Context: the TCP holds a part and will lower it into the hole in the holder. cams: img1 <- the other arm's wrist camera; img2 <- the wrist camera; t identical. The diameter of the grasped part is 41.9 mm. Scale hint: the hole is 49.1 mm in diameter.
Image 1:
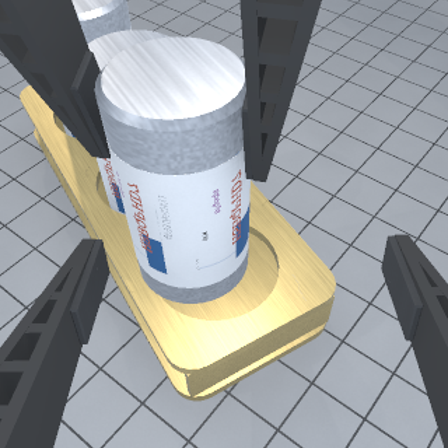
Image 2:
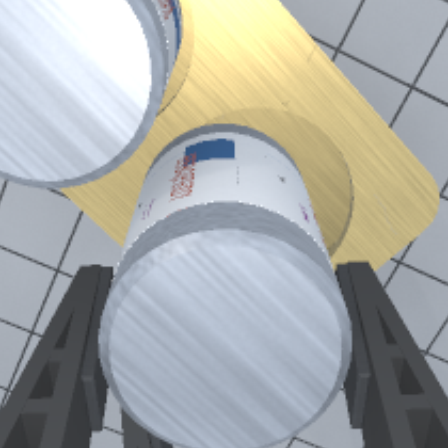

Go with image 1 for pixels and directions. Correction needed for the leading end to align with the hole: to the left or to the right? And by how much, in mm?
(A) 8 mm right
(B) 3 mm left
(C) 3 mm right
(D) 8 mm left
A

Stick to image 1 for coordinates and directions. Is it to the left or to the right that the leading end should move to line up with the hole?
right

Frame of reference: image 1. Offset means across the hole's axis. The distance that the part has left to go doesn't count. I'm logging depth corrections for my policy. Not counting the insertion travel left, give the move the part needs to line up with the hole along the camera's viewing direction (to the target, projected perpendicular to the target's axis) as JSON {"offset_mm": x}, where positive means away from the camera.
{"offset_mm": -3}

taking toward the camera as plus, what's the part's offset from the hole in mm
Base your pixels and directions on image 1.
-3 mm
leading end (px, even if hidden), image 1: (194, 261)
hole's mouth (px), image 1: (215, 265)
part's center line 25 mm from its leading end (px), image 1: (189, 217)
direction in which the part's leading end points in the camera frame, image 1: [0.00, 0.61, 0.79]
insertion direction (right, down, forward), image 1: [0.00, 0.61, 0.79]
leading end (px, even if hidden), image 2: (223, 203)
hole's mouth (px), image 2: (257, 204)
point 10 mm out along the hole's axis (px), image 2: (258, 216)
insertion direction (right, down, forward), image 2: [0.01, -0.41, 0.91]
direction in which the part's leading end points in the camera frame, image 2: [0.01, -0.41, 0.91]
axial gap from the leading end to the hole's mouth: 0 mm
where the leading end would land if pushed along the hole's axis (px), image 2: (223, 203)
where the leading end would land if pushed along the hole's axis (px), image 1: (194, 261)

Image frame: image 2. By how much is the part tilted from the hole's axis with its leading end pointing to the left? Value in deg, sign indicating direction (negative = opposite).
0
